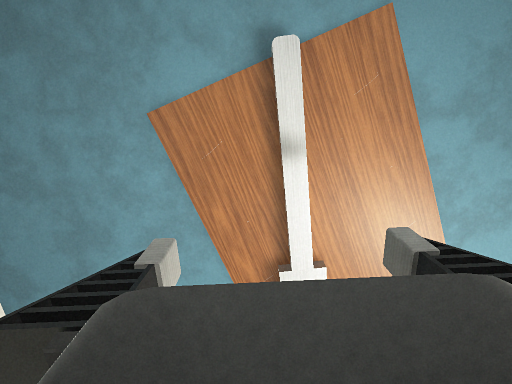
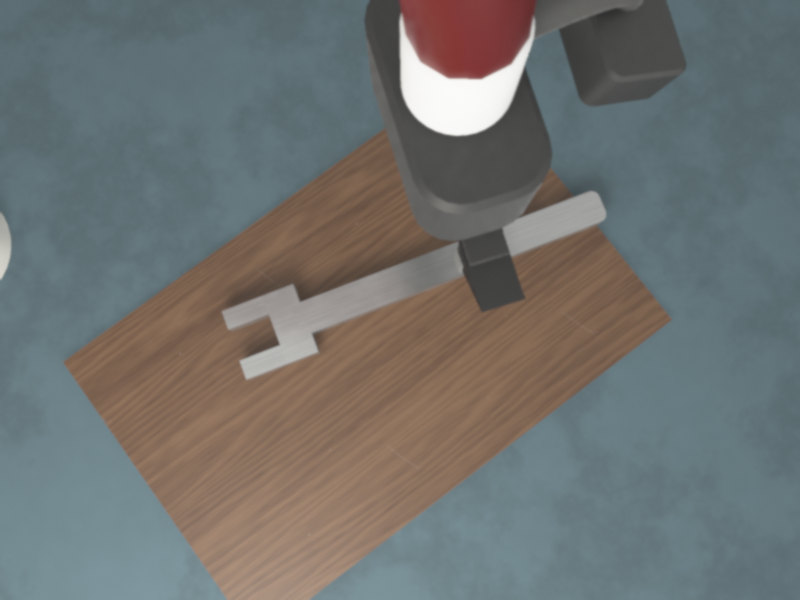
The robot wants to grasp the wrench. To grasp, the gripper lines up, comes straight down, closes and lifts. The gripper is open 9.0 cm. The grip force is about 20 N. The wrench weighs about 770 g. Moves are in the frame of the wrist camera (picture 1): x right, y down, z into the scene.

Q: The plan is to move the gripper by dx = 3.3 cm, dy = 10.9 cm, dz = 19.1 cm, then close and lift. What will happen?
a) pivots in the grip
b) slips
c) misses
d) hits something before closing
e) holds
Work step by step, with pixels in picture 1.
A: Open fingertips: [255, 308] and [331, 305]
Their height above the table: 0.3 cm
Way in: clear.
The fingers overlap it by 1.0 cm from their tips.
Width at the pads: 5.0 cm
Once gripped, the pads press on it head-on.
Weight: about 770 g
Center of mass: [296, 204], 12.5 cm horizontally from the middle of where it's gripped
That's more twist than the pads can resist.
Answer: a

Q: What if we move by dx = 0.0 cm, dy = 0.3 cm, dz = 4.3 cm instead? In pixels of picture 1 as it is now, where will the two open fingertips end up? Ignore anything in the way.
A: [200, 242] and [348, 235]

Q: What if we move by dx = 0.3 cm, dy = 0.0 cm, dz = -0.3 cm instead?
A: [182, 258] and [394, 248]

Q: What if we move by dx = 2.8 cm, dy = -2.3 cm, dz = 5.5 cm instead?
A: [247, 199] and [385, 193]

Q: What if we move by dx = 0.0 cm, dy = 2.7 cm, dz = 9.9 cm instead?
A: [214, 258] and [324, 253]

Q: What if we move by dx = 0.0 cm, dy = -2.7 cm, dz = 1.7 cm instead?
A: [189, 195] and [367, 186]

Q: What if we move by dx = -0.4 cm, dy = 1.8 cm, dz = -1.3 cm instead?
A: [159, 309] and [389, 298]

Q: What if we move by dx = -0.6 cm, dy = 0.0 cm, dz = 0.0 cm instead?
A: [164, 256] and [369, 246]
